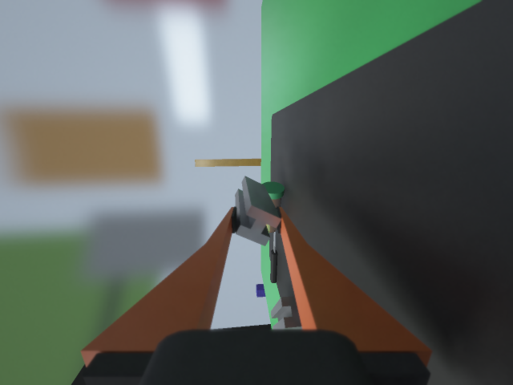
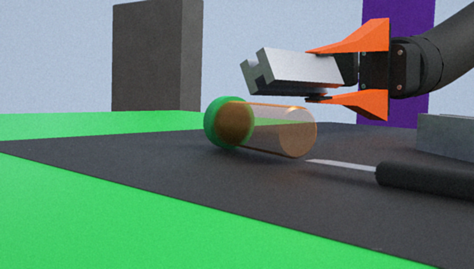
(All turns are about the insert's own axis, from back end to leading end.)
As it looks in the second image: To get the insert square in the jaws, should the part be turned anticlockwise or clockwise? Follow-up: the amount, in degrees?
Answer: 28 degrees clockwise
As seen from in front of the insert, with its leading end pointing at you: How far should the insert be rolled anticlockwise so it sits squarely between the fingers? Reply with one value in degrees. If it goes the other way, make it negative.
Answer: -28
